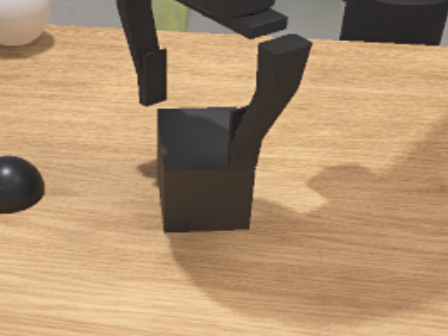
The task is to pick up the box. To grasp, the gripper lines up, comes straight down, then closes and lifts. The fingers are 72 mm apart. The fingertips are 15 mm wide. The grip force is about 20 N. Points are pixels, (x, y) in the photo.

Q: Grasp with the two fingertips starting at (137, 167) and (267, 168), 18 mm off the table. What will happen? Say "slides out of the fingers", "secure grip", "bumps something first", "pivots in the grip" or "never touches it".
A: secure grip
